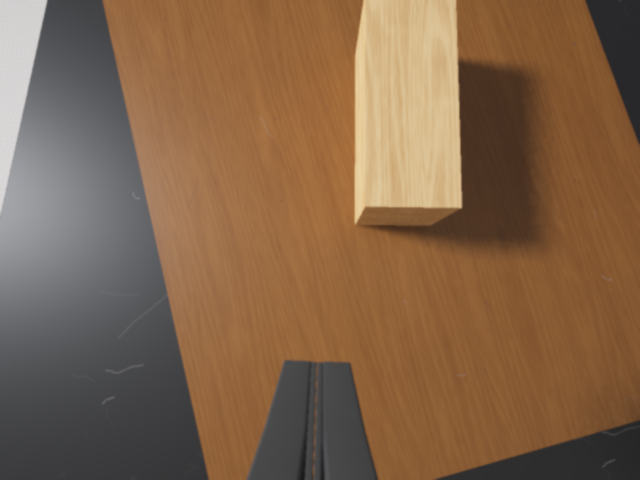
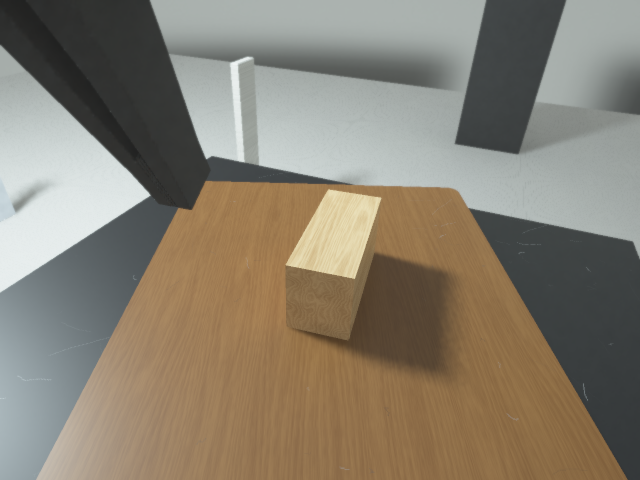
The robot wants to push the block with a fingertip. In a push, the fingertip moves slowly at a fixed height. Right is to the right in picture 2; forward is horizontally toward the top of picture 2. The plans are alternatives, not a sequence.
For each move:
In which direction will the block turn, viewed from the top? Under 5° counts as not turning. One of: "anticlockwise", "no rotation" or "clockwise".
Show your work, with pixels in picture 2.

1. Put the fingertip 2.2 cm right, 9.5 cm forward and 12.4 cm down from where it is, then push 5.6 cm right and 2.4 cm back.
Center of mass: [337, 257]
Path: [265, 271] to [335, 293]
Looking along the push, its line passes 4.0 cm right of the center of mass.
Pushing on the right turns it counterclockwise.
Answer: anticlockwise

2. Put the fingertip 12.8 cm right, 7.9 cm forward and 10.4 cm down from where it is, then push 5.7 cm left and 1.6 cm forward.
Center of mass: [337, 257]
Path: [402, 268] to [326, 253]
Looking along the push, its line passes 2.1 cm left of the center of mass.
Pushing on the left turns it clockwise.
Answer: clockwise

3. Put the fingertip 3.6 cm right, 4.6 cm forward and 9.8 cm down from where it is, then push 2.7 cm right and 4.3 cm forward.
Center of mass: [337, 257]
Path: [276, 286] to [316, 250]
Looking along the push, its line passes 0.2 cm left of the center of mass.
That leaves almost no lever to turn it.
Answer: no rotation
